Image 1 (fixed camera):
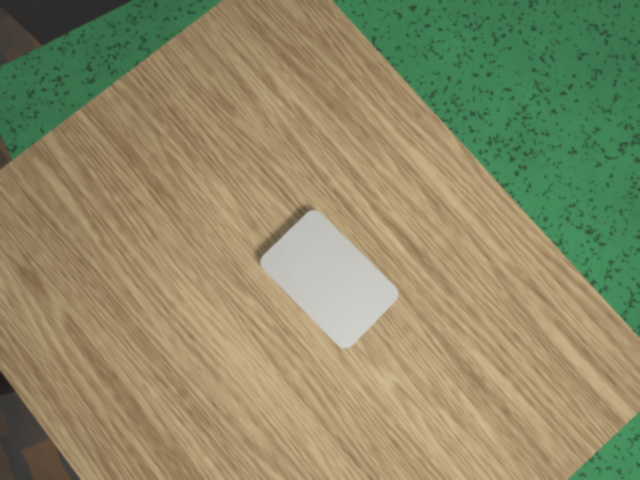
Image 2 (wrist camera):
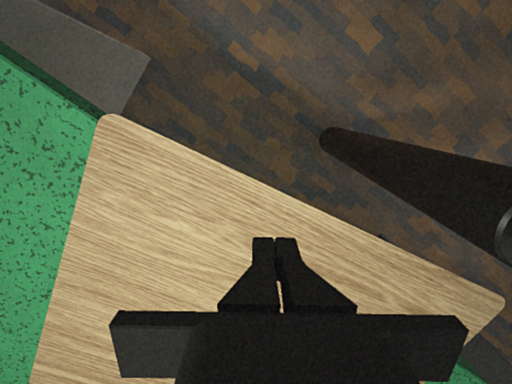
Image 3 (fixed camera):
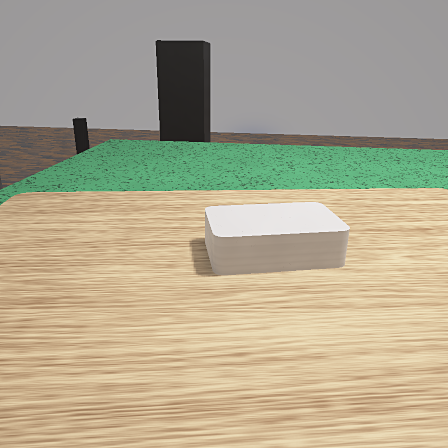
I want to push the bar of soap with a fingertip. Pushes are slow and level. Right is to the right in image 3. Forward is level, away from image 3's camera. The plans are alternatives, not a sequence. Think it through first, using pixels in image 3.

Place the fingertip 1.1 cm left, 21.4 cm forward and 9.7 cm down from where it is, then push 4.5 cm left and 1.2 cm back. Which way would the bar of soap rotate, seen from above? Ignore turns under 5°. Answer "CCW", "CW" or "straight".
Center of mass: [272, 235]
Path: [388, 248] to [326, 255]
Looking along the push, its line passes 3.2 cm left of the center of mass.
Pushing on the left turns it clockwise.
Answer: CW

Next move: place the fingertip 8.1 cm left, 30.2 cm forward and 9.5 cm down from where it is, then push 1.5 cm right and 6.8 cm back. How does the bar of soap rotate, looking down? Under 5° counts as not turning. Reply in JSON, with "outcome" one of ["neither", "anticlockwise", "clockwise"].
Center of mass: [272, 235]
Path: [270, 202] to [301, 232]
Looking along the push, its line passes 2.3 cm left of the center of mass.
Pushing on the left turns it clockwise.
Answer: {"outcome": "clockwise"}

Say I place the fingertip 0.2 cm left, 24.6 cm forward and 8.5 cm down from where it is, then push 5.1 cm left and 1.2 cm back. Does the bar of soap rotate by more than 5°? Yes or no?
Center of mass: [272, 235]
Path: [386, 215] to [320, 220]
The line of the push goes through the center of mass.
That leaves almost no lever to turn it.
Answer: No

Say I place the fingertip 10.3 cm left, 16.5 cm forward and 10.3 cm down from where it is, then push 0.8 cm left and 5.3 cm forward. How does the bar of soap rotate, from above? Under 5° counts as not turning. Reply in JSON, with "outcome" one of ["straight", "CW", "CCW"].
Center of mass: [272, 235]
Path: [257, 292] to [239, 251]
Looking along the push, its line passes 2.4 cm left of the center of mass.
Pushing on the left turns it clockwise.
Answer: {"outcome": "CW"}

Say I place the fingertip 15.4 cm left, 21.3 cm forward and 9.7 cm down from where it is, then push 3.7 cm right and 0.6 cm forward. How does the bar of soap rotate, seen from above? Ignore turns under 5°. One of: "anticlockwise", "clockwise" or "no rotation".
Center of mass: [272, 235]
Path: [176, 246] to [231, 243]
Looking along the push, its line passes 0.3 cm right of the center of mass.
That leaves almost no lever to turn it.
Answer: no rotation
